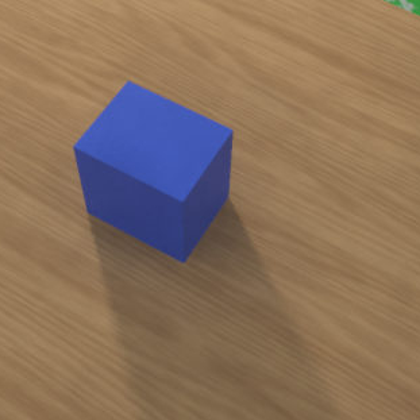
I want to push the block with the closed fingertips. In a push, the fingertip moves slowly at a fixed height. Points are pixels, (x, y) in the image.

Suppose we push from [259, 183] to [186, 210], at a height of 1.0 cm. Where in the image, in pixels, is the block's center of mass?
[156, 173]

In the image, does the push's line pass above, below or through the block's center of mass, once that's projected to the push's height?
Below it

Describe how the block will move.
It slides, and turns clockwise by about 15° (seen from above).
